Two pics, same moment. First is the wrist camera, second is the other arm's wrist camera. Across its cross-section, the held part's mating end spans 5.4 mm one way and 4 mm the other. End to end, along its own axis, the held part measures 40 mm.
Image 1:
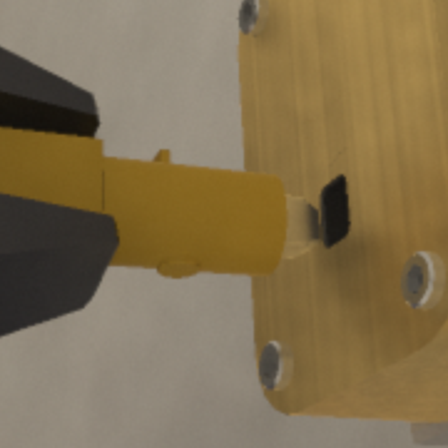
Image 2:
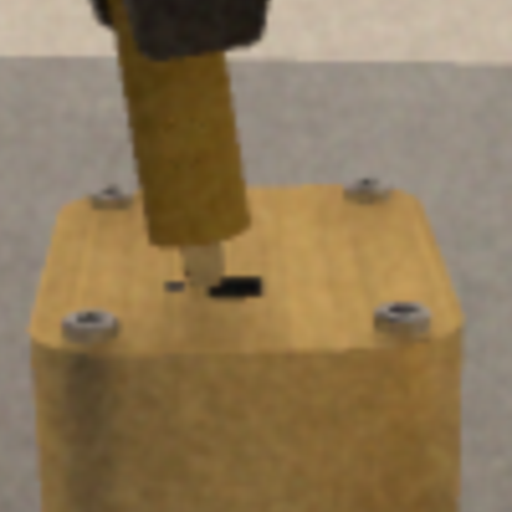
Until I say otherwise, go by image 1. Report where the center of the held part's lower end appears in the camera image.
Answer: (314, 229)
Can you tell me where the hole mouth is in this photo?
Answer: (334, 211)
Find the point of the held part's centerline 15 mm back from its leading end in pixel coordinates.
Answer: (167, 216)
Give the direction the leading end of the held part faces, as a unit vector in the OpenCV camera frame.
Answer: [0.89, 0.09, 0.44]
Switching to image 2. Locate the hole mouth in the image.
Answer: (235, 287)
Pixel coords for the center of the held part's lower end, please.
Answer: (207, 281)
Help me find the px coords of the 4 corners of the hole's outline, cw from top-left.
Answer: (209, 277), (259, 276), (261, 296), (209, 298)
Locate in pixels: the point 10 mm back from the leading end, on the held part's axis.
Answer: (190, 173)
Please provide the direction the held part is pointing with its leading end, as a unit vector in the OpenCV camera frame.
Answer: [0.15, 0.91, 0.38]
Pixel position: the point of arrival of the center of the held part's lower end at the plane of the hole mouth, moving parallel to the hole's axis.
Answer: (207, 291)
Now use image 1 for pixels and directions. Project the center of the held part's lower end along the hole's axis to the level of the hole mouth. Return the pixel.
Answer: (322, 230)
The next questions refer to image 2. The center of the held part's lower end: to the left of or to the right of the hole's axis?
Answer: Left
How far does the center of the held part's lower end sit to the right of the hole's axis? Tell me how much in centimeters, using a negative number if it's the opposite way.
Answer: -0.2
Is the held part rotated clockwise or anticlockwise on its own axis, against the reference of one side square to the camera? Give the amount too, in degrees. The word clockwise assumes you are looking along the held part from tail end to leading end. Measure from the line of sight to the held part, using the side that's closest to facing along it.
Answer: Hard to tell from this view: somewhere between 13 degrees clockwise and 27 degrees anticlockwise. A closer look or another angle would help.
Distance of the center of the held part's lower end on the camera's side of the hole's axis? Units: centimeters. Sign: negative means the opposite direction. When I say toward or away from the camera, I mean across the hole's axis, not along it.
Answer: 0.1
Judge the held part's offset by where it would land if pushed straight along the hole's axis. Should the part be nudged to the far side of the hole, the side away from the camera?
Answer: Yes
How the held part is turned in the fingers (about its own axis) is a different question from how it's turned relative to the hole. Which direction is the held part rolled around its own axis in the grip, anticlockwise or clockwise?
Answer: Clockwise
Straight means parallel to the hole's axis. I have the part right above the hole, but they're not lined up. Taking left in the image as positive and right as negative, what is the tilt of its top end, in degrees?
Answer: 7°
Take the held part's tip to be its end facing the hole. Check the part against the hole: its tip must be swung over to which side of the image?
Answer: Left
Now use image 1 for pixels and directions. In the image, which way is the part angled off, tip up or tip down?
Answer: Tip up
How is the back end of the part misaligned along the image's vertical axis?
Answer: Tilted down
